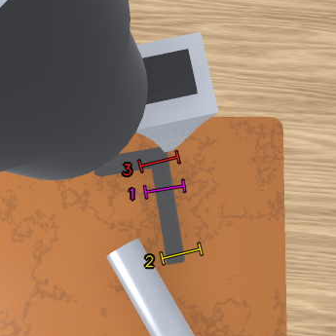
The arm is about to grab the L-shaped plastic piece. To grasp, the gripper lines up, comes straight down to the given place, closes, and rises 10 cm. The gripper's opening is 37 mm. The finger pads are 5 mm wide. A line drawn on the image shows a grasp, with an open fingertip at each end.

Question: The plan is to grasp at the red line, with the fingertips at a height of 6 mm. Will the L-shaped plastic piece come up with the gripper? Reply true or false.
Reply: false
